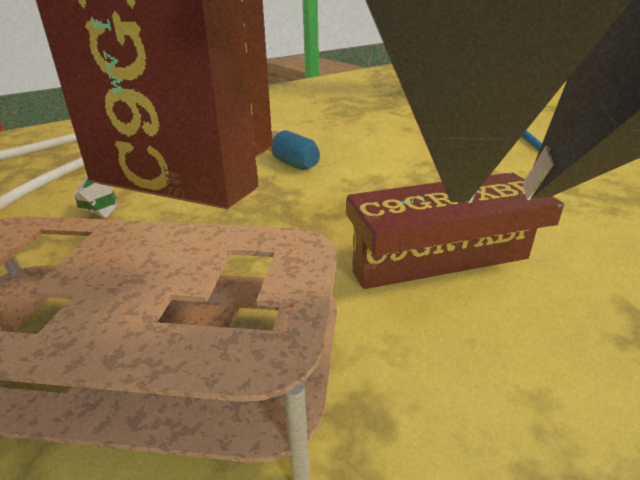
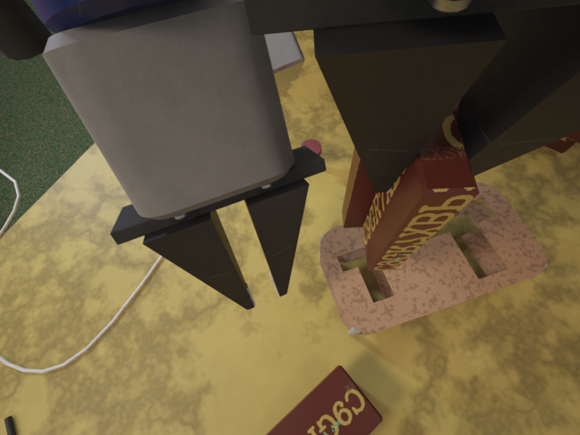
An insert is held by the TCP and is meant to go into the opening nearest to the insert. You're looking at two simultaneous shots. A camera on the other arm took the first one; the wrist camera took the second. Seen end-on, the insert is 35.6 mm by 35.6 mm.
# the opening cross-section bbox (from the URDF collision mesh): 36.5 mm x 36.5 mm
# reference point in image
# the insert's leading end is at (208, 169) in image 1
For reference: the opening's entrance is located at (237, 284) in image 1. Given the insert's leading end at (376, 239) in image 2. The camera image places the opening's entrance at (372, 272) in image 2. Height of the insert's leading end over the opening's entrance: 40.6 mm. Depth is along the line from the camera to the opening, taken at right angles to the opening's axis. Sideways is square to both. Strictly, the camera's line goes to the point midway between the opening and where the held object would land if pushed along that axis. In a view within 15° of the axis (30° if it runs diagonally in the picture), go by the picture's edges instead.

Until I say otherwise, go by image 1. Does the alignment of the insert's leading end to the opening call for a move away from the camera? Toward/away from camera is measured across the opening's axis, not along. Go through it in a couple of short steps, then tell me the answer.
Image 1: bottom at (208, 169), opening at (237, 284)
Image 2: bottom at (376, 239), opening at (372, 272)
Let g be the gap along the axis, d the offset away from image 1's camera, and s the offset to the right in image 1
s ≈ -2.6 mm
In image 1 it looks 27.5 mm out along the axis: 0.8 g + 0.6 d + 0.01 s = 27.5
In image 2 it looks -7.7 mm across the axis (right is positive): 0.97 d - 0.23 s = -7.7
Solving: g = 40.8 mm, d = -8.6 mm
Answer: yes

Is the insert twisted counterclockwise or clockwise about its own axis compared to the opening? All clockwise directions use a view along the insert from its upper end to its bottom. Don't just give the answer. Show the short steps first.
Across its bottom, its midline runs from (153, 160) to (271, 179)
Matched to the opening, that would run from (141, 166) to (278, 171)
So it's rolled about 17° clockwise
Answer: clockwise

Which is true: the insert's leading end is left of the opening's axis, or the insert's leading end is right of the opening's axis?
left

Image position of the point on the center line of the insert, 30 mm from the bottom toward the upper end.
(187, 25)

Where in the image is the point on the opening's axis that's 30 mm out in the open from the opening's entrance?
(223, 193)

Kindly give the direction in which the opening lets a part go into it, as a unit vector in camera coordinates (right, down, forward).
[0.02, 0.85, 0.53]

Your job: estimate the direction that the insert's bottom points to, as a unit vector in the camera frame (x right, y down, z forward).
[0.01, 0.87, 0.49]

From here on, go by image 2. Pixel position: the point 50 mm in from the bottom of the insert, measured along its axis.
(400, 198)

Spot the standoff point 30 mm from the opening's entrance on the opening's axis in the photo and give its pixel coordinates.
(381, 259)

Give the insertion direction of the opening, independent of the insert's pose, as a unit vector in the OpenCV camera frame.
[0.09, 0.43, 0.90]

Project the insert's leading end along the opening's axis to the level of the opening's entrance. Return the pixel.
(365, 260)

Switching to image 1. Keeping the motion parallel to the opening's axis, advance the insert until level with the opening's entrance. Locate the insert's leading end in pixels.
(231, 304)

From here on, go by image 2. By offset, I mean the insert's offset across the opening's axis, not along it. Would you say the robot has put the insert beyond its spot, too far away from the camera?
Yes

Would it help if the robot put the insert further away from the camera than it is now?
No
